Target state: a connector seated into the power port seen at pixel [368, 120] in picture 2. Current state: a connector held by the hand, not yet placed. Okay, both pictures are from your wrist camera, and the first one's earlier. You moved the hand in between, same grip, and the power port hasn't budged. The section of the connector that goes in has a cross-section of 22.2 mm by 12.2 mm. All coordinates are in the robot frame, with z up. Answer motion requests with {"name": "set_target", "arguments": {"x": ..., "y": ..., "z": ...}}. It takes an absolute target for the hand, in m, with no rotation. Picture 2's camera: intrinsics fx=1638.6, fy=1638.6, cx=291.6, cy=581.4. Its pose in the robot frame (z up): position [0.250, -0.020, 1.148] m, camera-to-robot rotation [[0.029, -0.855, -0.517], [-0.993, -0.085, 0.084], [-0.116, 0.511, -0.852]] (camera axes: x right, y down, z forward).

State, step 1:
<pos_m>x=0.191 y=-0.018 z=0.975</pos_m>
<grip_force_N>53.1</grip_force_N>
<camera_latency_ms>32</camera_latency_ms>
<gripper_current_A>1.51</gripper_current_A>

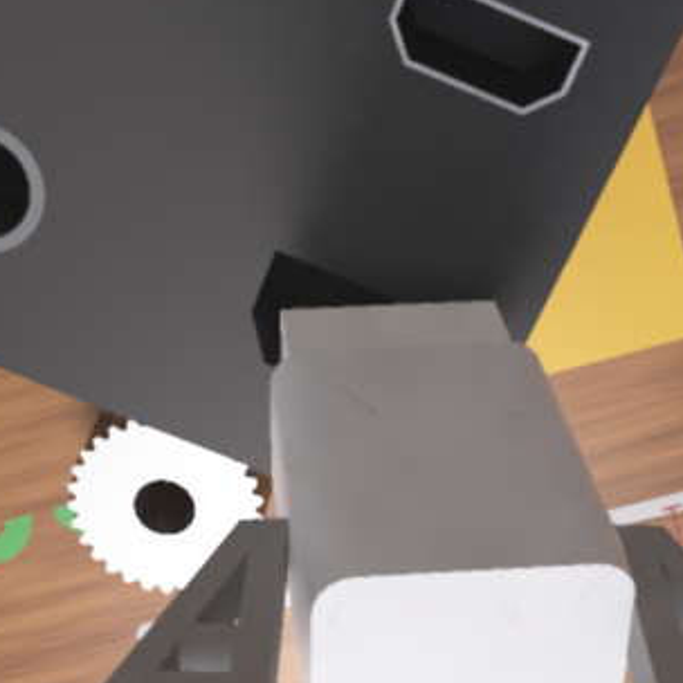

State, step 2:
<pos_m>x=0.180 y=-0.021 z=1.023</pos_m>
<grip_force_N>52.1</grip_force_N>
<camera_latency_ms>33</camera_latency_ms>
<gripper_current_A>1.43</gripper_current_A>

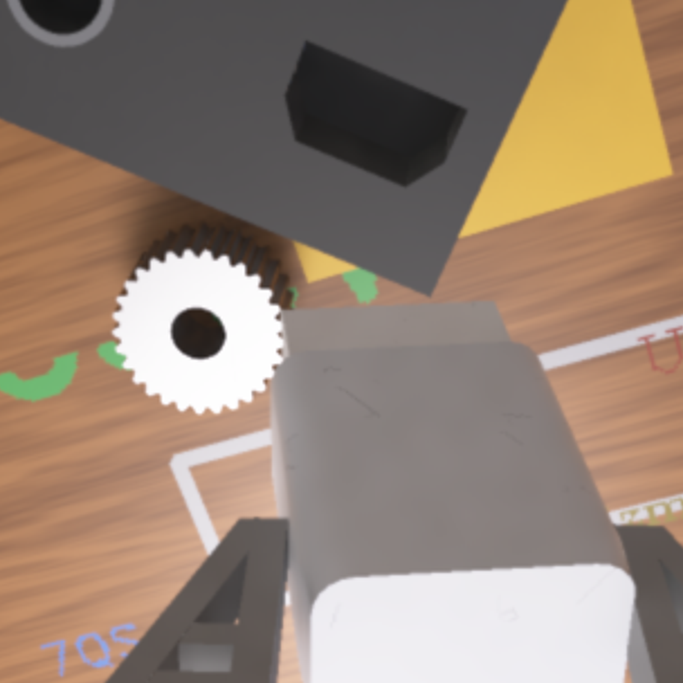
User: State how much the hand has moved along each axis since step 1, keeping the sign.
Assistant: x=-0.011 y=-0.003 z=0.048
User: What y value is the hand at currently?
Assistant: -0.021 m
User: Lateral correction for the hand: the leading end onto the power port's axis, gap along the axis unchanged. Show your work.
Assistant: Now at x=0.180 y=-0.021 z=1.023
Move by x=0.010 y=0.006 z=0.000
x: 0.180 + 0.010 = 0.190
y: -0.021 + 0.006 = -0.015
z: 1.023 + 0.000 = 1.023
So: {"name": "set_target", "arguments": {"x": 0.190, "y": -0.015, "z": 1.023}}
